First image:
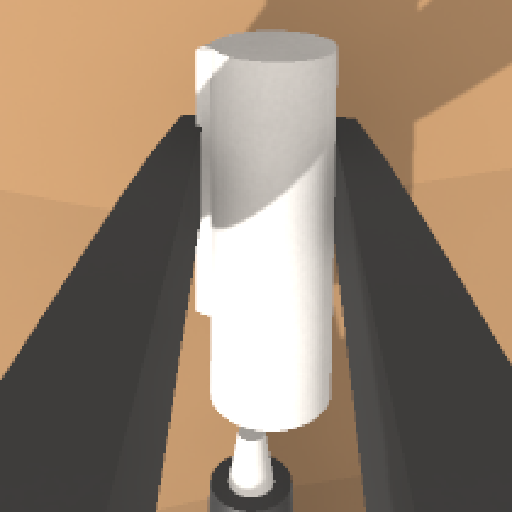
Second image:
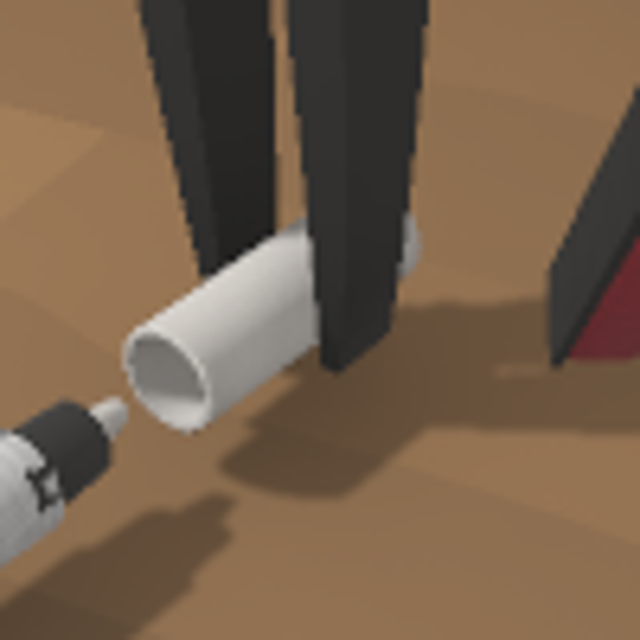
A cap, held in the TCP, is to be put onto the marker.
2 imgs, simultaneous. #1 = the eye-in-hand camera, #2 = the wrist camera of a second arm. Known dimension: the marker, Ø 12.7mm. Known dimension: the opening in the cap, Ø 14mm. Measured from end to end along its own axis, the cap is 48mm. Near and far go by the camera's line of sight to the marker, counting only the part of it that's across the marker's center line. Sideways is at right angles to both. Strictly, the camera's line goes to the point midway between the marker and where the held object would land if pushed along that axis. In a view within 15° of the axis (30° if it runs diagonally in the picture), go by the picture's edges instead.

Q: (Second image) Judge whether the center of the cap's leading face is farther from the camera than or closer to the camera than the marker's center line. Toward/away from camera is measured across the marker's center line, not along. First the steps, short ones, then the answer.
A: The second image: leading end at (166, 381), marker at (119, 410)
The first image: leading end at (270, 392), marker at (251, 432)
Let g be the gap along the axis, d the offset away from the second image's camera, and s the offset downward in the second image
s ≈ 0.4 mm
In the second image it looks 7.7 mm out along the axis: 0.83 g - 0.55 d = 7.7
In the first image it looks 4.7 mm out along the axis: 0.81 g + 0.42 d + 0.4 s = 4.7
Solving: g = 7.2 mm, d = -3.1 mm
Final answer: Closer

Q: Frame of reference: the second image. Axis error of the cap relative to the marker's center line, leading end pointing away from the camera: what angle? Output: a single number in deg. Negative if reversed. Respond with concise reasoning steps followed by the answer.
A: Leading end at (166, 381)
30 mm back along its center line: (302, 283)
If it were straight, that would be at (303, 284)
The difference has a component of 0.6 px farther from the camera
At about 4.41 px/mm, that's 0.6 / 4.41 = 0.1 mm
Its rear end leans asin(0.1 / 30) = 0° that way
Final answer: 0
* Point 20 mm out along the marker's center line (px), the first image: (254, 295)
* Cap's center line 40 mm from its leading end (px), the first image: (273, 106)
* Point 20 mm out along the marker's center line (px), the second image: (215, 343)
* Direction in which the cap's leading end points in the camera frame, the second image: [-0.66, 0.50, -0.57]
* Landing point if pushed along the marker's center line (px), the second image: (131, 406)
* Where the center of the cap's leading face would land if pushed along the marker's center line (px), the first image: (269, 441)
